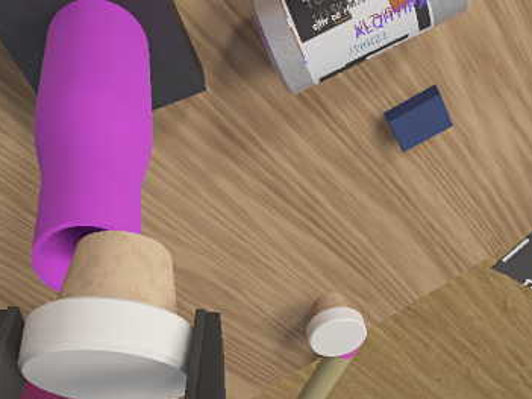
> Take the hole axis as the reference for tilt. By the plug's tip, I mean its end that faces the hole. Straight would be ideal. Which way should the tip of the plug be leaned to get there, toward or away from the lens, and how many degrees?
Away from the lens, 18°
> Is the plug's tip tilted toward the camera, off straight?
Yes.
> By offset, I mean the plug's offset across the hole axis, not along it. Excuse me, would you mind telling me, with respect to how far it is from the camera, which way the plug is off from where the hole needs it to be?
Too near the camera
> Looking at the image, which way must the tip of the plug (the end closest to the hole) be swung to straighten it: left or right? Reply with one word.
left
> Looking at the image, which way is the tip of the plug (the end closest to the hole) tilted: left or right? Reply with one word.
right
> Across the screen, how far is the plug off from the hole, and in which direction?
9 mm to the right
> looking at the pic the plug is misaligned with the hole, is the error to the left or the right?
to the right
